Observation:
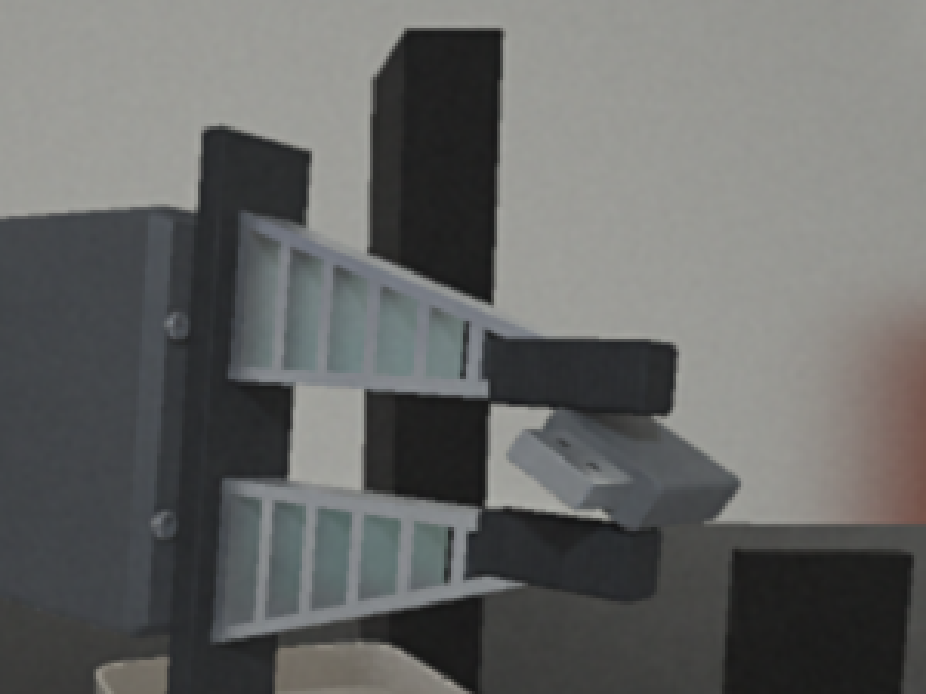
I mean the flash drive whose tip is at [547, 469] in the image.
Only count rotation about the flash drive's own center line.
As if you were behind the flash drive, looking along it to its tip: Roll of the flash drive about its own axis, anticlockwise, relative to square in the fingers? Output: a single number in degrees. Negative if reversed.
30

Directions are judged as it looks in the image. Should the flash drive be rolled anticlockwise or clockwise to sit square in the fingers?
Anticlockwise

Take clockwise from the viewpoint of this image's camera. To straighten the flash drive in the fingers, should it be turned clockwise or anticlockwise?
Anticlockwise

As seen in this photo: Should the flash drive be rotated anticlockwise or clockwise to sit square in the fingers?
Anticlockwise
